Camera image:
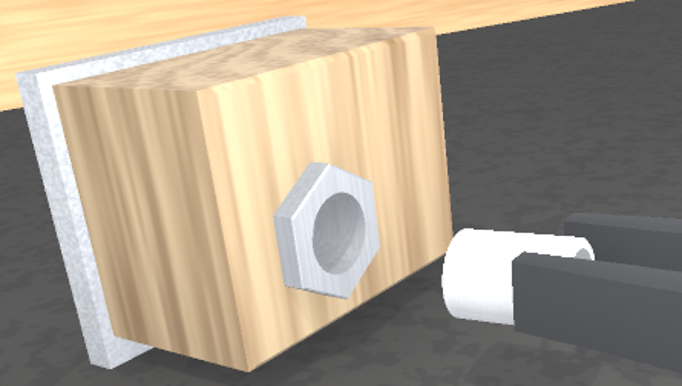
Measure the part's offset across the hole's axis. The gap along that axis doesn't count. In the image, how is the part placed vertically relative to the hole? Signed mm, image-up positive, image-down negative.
-4 mm
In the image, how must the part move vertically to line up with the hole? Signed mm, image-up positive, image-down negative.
+4 mm
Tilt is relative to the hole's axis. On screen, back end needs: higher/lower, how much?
Lower, 3°
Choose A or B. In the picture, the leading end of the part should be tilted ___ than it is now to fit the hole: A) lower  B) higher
B
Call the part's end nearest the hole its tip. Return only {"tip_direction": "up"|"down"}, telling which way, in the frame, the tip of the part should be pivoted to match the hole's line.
{"tip_direction": "up"}
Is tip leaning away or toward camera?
toward
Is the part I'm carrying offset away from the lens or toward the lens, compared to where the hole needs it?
It's offset toward the lens.
